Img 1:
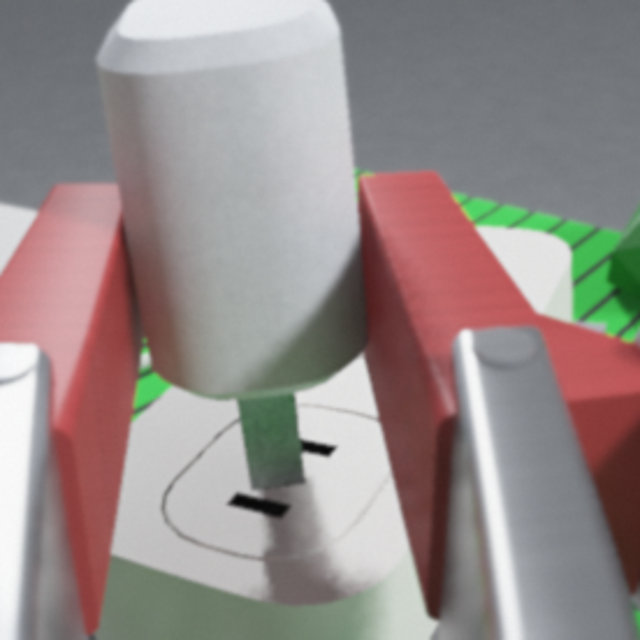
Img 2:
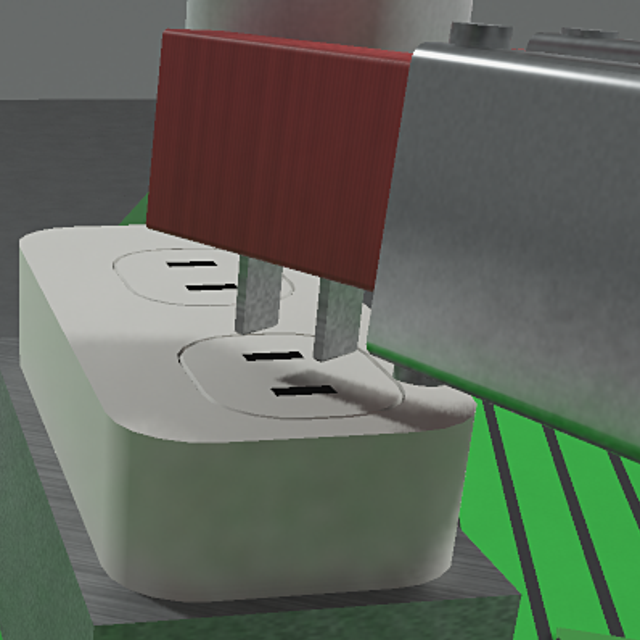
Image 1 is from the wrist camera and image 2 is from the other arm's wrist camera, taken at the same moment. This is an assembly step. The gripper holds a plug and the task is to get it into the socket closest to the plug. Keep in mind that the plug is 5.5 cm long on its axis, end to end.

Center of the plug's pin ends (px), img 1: (276, 454)
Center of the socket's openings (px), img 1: (283, 475)
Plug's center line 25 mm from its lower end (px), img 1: (250, 271)
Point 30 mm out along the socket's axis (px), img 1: (253, 259)
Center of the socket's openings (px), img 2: (287, 372)
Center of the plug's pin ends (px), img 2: (294, 343)
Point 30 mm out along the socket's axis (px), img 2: (311, 117)
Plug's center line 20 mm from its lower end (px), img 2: (310, 173)
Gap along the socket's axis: 0.004 m
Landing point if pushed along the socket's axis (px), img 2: (291, 376)
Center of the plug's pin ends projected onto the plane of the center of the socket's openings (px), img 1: (280, 480)
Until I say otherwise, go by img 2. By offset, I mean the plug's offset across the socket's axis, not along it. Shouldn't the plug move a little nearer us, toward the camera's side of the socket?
No
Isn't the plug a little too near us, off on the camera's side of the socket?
Yes
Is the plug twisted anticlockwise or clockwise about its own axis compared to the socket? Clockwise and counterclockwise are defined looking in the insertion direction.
Anticlockwise
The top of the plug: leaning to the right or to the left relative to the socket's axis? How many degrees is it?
0°
